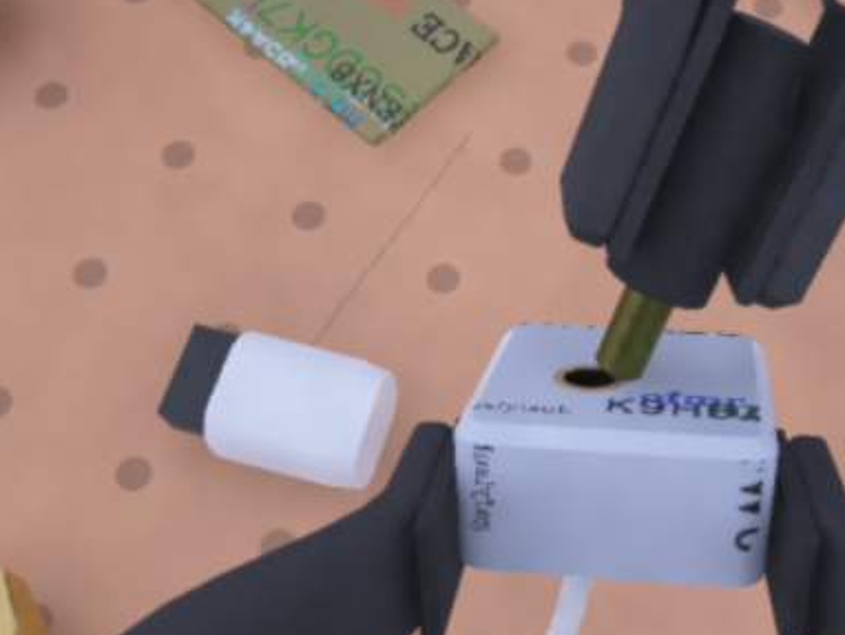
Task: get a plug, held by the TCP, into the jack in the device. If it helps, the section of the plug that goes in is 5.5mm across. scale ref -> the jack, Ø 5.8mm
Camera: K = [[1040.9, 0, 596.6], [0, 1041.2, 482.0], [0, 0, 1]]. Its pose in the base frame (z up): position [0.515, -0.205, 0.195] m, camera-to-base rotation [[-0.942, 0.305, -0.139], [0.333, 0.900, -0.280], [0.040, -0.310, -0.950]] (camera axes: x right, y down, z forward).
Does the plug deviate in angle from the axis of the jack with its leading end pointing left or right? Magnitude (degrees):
left, 20.3 degrees
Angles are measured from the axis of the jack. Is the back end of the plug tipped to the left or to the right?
right
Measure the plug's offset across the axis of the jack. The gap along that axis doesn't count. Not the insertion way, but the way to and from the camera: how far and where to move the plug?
1 mm farther from the camera
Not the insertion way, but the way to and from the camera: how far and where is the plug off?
1 mm too close to the camera
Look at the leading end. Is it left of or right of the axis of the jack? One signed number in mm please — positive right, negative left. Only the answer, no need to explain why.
3
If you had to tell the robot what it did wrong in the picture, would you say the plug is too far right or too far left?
I'd say it's too far right.
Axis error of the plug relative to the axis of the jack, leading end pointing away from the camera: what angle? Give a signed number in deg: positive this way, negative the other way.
5.0
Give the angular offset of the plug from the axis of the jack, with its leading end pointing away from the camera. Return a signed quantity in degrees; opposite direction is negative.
5.0
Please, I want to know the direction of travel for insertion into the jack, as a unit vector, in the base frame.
[0.23, 0.66, -0.72]
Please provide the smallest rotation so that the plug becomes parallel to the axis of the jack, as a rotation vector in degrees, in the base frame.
[10, 12, 14]
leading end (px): (616, 371)
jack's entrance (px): (589, 378)
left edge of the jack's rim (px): (562, 377)
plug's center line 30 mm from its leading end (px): (738, 98)
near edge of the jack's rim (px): (589, 388)
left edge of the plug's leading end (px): (599, 365)
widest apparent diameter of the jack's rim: 54 px
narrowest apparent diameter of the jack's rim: 20 px
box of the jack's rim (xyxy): [562, 368, 616, 388]
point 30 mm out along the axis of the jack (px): (595, 82)
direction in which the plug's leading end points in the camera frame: [-0.37, 0.78, 0.51]
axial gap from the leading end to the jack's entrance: 1 mm
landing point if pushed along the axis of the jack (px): (615, 382)
